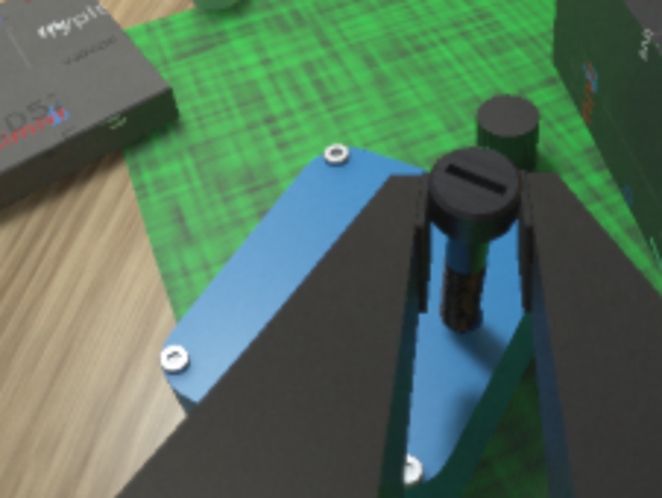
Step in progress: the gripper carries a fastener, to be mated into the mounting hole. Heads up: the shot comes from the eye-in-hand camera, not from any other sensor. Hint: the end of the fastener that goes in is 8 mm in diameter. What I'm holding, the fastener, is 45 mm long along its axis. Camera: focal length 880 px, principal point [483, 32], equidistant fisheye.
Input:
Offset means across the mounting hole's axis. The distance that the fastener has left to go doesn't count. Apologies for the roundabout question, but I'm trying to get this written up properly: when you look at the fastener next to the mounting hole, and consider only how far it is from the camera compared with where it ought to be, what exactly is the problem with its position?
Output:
It's too close to the camera
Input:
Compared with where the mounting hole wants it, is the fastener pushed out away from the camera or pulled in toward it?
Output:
Pulled in
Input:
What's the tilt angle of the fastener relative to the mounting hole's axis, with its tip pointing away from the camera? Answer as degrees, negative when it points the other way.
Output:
6
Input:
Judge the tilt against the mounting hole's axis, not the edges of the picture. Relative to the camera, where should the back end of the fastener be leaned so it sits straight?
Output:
Away from the camera
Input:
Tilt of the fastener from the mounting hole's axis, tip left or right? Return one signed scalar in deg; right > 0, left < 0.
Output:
-4
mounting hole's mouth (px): [462, 316]
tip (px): [458, 315]
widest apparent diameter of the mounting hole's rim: 42 px
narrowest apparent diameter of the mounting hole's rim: 34 px
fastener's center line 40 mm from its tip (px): [473, 197]
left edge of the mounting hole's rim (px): [442, 316]
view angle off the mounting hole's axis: 34°
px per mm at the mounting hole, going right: 4.9
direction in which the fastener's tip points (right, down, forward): [-0.08, 0.73, 0.67]
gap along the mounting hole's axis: 2.7 mm
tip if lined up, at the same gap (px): [462, 308]
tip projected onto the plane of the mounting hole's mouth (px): [459, 322]
